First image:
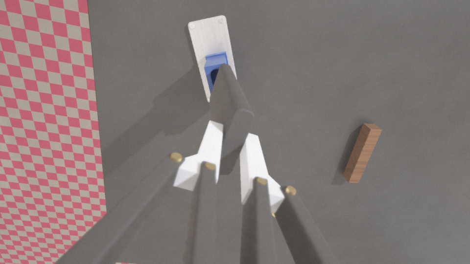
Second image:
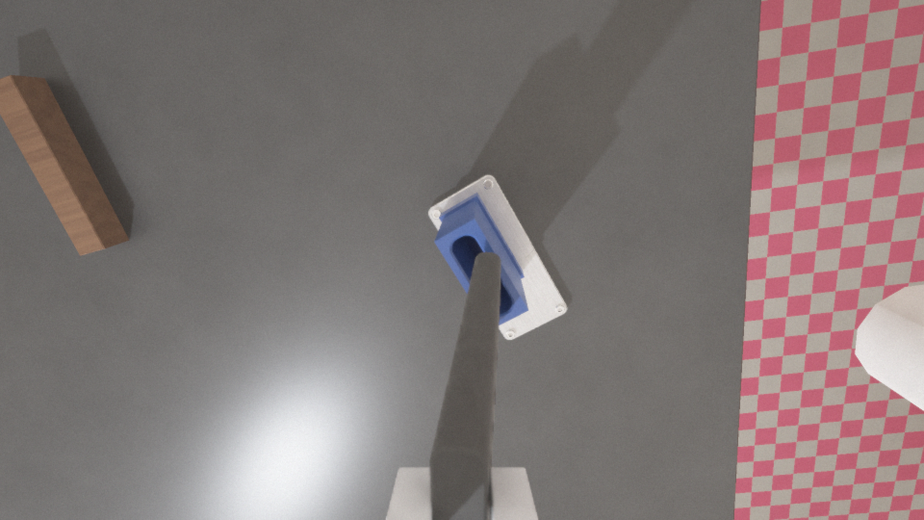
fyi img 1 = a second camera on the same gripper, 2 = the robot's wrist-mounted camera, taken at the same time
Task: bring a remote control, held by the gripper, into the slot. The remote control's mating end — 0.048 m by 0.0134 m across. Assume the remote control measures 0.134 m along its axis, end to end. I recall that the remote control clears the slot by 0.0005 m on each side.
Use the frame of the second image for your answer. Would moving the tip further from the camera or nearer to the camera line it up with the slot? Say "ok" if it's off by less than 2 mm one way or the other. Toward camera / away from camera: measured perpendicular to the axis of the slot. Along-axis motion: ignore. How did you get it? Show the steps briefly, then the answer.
The second image: tip at [487, 294], slot at [482, 276]
The first image: tip at [220, 84], slot at [220, 90]
Let g be the gap along the axis, d the offset away from the second image's camera, and s the offset to the right in the second image
s ≈ 2.4 mm
In the second image it looks 9.4 mm out along the axis: 0.35 g + 0.94 d - 0.01 s = 9.4
In the first image it looks -6.3 mm out along the axis: 0.31 g - 0.92 d - 0.23 s = -6.3
Solving: g = 5.3 mm, d = 8.0 mm
So: nearer

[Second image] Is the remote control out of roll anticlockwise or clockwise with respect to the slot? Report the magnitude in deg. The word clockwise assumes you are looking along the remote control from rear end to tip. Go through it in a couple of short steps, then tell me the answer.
Across its tip, its midline runs from [476, 294] to [498, 295]
Matched to the slot, that would run from [477, 299] to [497, 289]
So it's rolled about 31° clockwise
So: 31° clockwise

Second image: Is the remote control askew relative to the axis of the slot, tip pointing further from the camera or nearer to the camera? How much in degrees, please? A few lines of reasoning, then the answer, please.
Tip at [487, 294]
50 mm back along its center line: [481, 344]
If it were straight, that would be at [488, 340]
The difference has a component of 3.7 px further from the camera
At about 2.13 px/mm, that's 3.7 / 2.13 = 1.7 mm
Its rear end leans asin(1.7 / 50) = 2° that way, so its tip points nearer to the camera
So: 2° nearer

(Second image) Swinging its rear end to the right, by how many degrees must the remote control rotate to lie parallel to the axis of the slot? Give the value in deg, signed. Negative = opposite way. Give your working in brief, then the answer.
Tip at [487, 294]
50 mm back along its center line: [481, 344]
If it were straight, that would be at [488, 340]
The difference has a component of 7.7 px to the left
At about 2.39 px/mm, that's 7.7 / 2.39 = 3.2 mm
Its rear end leans asin(3.2 / 50) = 4° that way, so its tip points to the right
So: 4
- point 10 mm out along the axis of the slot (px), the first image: [220, 92]
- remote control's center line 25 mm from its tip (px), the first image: [221, 91]
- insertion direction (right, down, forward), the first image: [-0.04, -0.48, 0.88]
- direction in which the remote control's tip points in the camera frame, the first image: [-0.12, -0.46, 0.88]
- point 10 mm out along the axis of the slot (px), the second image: [482, 283]
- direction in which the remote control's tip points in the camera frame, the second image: [0.11, -0.34, 0.93]
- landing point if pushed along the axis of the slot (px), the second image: [487, 290]
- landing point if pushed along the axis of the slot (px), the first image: [220, 83]
